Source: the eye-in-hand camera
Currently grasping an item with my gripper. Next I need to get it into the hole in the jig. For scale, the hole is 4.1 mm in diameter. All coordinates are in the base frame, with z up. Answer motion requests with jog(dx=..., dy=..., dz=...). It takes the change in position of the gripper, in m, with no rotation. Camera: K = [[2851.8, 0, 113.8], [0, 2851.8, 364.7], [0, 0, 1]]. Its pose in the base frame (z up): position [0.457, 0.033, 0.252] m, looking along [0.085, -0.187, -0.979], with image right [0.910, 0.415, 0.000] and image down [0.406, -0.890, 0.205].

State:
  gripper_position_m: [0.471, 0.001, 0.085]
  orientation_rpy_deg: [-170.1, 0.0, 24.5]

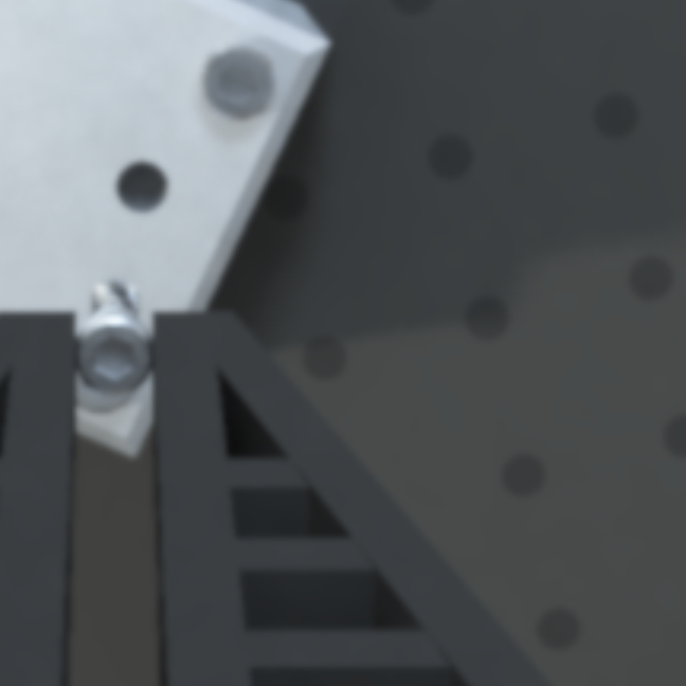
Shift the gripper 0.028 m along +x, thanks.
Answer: jog(dx=0.028, dy=0.000, dz=0.000)
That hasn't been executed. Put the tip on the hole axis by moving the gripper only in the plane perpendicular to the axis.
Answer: jog(dx=0.001, dy=0.002, dz=0.000)
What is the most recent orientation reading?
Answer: [-170.1, 0.0, 24.5]
